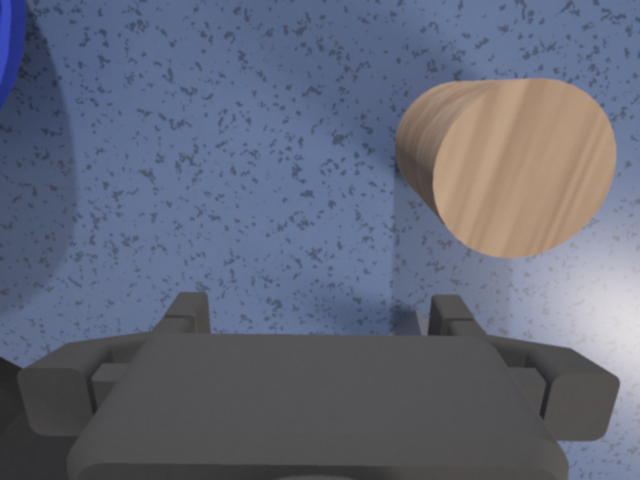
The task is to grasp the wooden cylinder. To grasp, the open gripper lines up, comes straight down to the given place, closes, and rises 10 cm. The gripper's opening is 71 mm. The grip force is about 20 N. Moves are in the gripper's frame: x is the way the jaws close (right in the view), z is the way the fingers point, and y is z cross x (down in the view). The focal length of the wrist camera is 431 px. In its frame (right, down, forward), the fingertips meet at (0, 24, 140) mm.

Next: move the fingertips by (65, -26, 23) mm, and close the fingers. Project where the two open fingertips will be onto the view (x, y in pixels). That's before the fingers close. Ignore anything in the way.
(403, 217) and (604, 219)

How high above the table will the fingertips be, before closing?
64 mm

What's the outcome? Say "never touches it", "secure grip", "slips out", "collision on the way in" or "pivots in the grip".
secure grip
